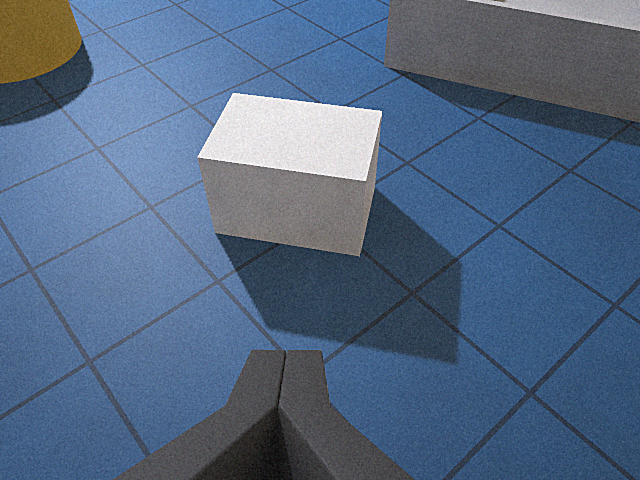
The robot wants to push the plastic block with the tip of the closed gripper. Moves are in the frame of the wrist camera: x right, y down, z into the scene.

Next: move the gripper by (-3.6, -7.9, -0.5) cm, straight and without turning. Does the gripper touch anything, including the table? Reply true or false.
false

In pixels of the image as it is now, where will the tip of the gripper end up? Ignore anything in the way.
(144, 85)
